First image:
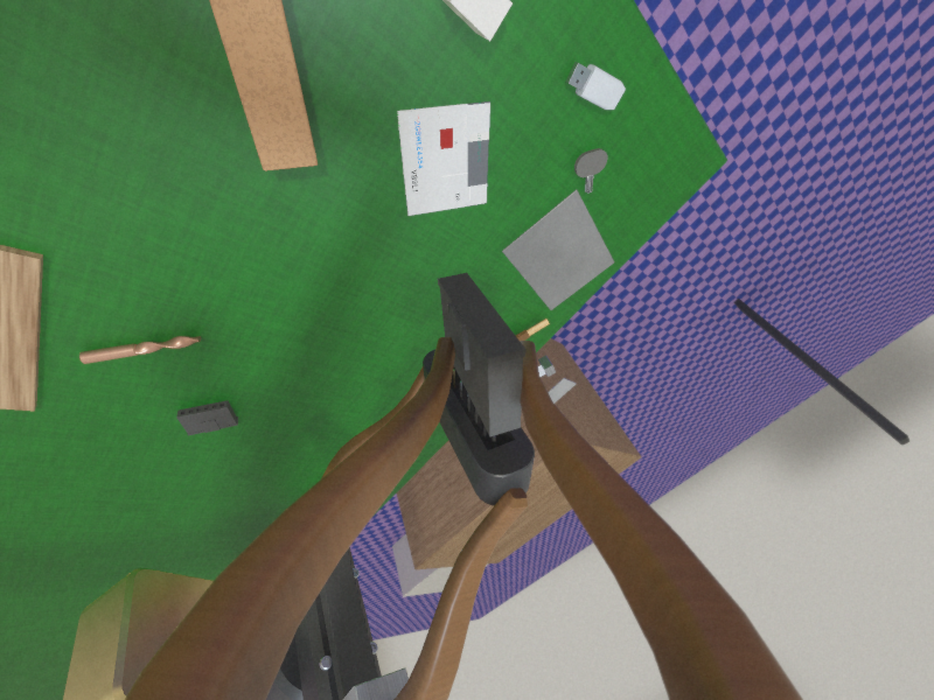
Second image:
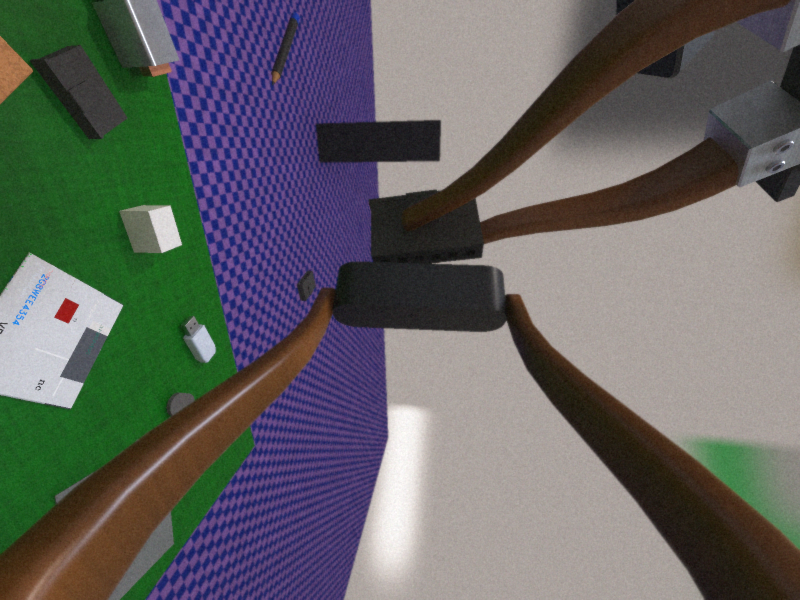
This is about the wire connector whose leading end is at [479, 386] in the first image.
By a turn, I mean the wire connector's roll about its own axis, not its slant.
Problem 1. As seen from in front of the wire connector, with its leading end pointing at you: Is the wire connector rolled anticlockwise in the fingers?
No
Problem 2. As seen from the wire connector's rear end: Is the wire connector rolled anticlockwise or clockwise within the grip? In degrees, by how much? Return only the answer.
Anticlockwise, 22°
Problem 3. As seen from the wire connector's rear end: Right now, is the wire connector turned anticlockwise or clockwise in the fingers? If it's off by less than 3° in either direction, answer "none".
Anticlockwise
